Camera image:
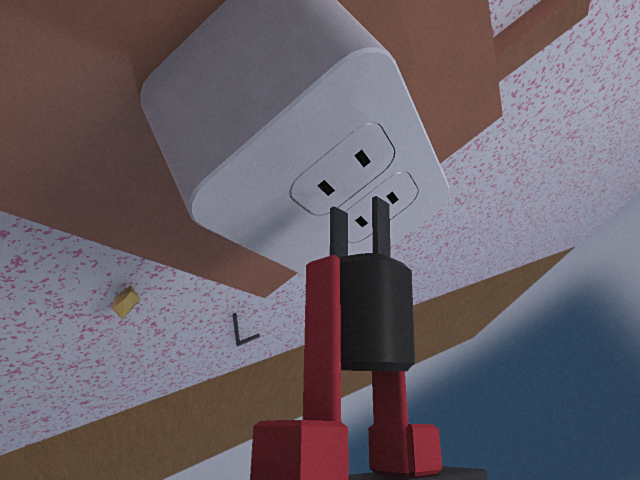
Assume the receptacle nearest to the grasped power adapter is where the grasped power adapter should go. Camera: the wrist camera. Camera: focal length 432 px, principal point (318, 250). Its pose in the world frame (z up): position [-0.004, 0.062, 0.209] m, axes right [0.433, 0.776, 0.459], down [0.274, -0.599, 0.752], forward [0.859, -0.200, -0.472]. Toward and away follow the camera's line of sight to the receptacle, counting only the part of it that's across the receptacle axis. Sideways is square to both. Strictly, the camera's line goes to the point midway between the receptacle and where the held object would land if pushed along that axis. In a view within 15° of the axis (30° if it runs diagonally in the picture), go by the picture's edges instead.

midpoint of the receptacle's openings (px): (344, 173)
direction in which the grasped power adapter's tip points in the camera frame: [0.02, -0.97, 0.26]
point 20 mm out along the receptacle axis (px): (383, 226)
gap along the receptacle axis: 11 mm
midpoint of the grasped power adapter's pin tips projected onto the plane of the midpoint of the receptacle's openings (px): (339, 176)
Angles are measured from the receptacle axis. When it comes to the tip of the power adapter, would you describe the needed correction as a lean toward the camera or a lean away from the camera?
Away
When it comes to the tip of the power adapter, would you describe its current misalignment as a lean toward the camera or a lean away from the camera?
Toward
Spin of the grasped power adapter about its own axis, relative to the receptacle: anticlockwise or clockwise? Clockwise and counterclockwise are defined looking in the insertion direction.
anticlockwise
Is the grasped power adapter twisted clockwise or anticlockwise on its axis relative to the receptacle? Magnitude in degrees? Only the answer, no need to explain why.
anticlockwise, 12°
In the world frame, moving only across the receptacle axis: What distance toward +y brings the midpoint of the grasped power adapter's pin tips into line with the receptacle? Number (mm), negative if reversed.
+2
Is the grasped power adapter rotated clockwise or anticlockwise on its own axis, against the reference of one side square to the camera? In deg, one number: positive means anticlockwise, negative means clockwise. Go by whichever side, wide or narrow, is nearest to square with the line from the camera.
+32
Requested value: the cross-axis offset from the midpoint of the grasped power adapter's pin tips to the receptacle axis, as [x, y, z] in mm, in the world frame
[0.4, 1.6, 0.0]
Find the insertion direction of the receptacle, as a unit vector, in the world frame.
[0.00, 0.00, -1.00]
